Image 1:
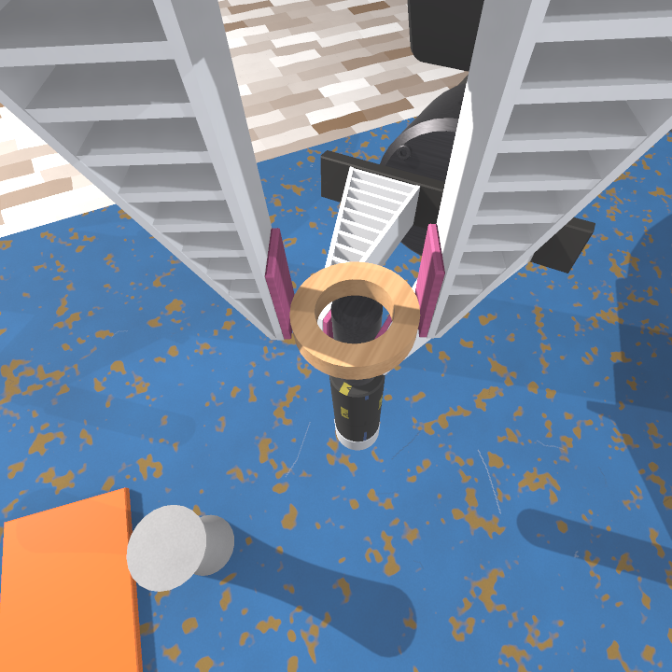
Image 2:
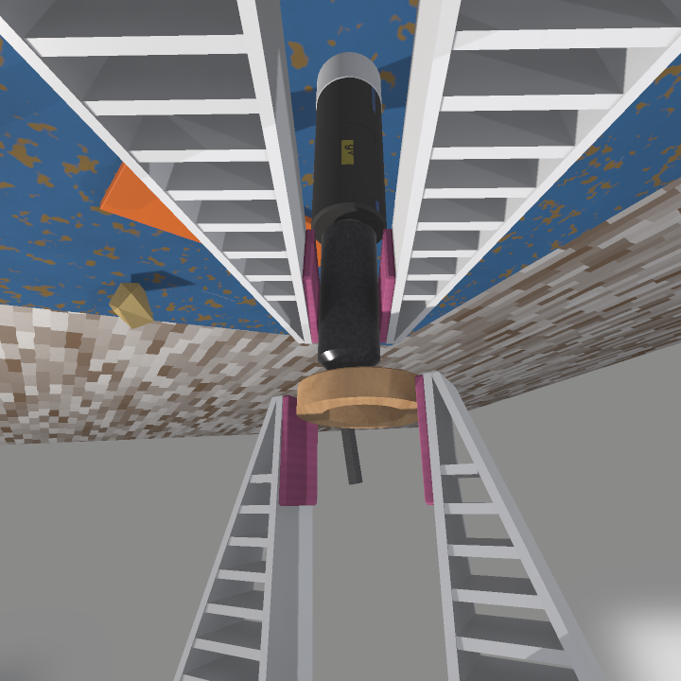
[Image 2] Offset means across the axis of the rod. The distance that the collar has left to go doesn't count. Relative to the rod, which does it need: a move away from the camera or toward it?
toward

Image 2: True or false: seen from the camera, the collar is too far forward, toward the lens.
False

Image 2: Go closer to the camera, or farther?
Closer.

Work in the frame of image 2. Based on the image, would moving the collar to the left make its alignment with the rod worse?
No
